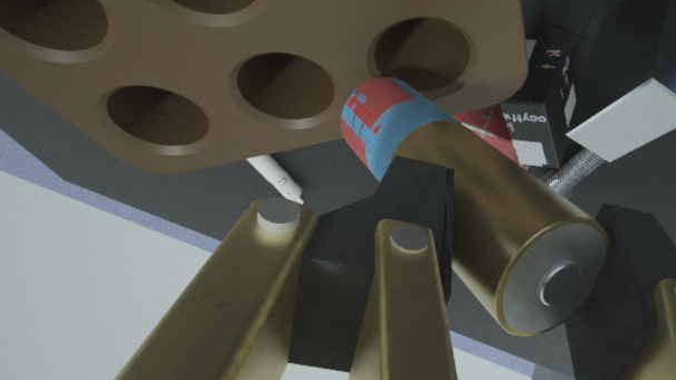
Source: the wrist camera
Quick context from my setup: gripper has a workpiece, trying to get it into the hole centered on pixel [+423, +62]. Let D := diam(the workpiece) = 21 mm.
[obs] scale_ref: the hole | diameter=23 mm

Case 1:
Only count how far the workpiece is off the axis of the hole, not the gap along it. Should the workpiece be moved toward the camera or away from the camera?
toward the camera
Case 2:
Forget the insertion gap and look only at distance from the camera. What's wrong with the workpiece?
Too far from the camera.
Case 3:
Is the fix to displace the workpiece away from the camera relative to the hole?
No
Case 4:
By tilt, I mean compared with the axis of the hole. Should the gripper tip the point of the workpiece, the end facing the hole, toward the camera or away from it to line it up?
Toward the camera
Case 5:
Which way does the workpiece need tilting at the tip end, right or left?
Right
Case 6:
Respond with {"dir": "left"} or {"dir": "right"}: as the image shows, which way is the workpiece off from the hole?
{"dir": "left"}
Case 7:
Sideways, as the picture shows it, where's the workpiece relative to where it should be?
Too far left
